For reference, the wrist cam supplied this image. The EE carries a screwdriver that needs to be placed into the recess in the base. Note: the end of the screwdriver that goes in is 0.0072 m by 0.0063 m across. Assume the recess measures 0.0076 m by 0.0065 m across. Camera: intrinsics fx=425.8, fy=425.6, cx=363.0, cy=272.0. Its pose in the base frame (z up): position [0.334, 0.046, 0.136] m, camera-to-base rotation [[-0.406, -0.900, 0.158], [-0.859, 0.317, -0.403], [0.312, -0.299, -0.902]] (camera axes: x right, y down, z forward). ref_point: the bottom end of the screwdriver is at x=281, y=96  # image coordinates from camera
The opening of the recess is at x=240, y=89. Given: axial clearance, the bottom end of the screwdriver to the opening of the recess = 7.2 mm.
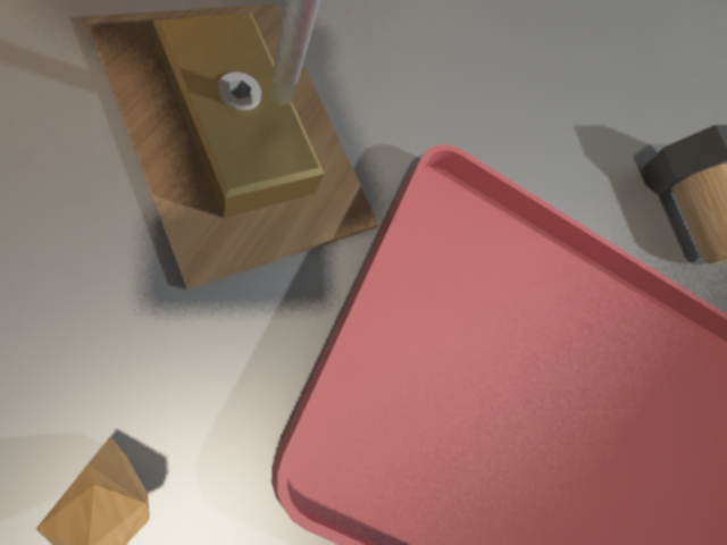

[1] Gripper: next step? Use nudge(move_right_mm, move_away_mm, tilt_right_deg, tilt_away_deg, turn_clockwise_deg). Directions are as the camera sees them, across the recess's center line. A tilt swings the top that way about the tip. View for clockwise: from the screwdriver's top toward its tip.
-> nudge(-12.2, 4.9, 0, 7, -1)
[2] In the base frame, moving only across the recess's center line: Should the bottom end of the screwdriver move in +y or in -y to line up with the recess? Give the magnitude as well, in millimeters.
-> 9 mm +y
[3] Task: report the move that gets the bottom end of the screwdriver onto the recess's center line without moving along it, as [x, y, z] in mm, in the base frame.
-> [10.0, 8.6, 0.0]
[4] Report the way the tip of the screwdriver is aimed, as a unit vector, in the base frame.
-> [0.10, -0.05, -0.99]
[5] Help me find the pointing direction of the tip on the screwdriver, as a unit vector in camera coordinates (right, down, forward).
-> [-0.31, 0.19, 0.93]
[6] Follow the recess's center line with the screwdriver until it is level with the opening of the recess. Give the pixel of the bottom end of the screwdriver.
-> x=277, y=111
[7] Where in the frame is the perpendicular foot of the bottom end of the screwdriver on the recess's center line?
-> x=241, y=72
